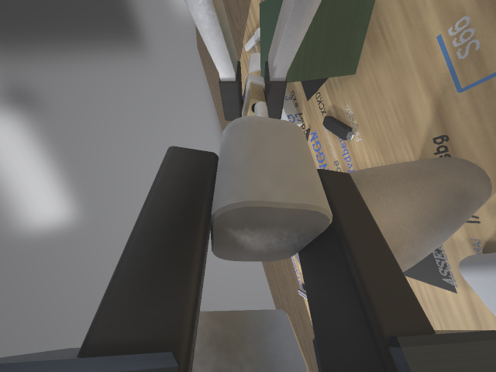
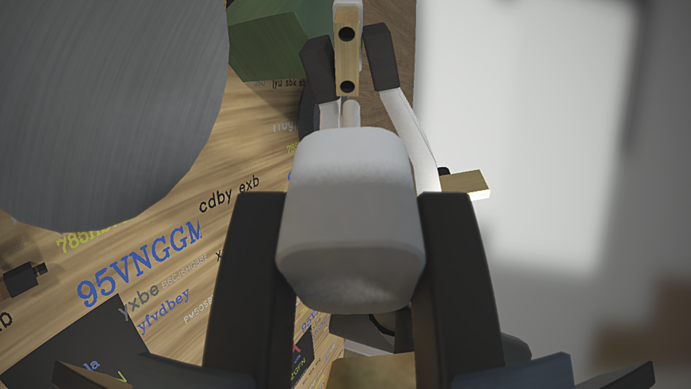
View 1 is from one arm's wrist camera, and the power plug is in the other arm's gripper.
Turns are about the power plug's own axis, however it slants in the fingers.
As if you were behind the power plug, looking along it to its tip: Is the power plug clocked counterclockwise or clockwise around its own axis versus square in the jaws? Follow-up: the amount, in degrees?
4° counterclockwise

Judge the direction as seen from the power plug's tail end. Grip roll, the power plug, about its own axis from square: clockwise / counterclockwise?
Counterclockwise

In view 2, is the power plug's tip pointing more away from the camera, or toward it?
Away
